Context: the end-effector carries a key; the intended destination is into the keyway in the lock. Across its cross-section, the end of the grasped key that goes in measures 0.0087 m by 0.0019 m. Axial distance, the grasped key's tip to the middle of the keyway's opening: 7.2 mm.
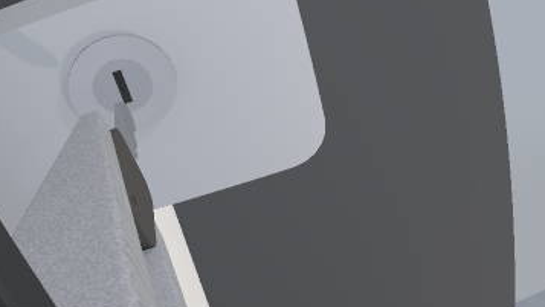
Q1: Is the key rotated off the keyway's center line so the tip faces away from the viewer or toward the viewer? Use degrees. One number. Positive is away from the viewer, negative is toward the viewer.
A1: -2
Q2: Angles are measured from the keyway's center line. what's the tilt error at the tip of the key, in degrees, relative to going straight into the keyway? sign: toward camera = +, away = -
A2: +2°
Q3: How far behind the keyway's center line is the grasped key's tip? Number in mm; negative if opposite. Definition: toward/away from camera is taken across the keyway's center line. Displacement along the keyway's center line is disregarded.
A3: +3
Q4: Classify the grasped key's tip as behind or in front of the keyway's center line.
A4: Behind
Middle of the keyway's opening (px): [122, 86]
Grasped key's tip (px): [125, 111]
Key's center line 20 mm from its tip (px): [127, 158]
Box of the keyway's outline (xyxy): [111, 69, 133, 104]
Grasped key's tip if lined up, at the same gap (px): [122, 100]
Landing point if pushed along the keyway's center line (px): [125, 97]
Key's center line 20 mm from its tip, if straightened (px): [125, 155]
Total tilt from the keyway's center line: 3 degrees
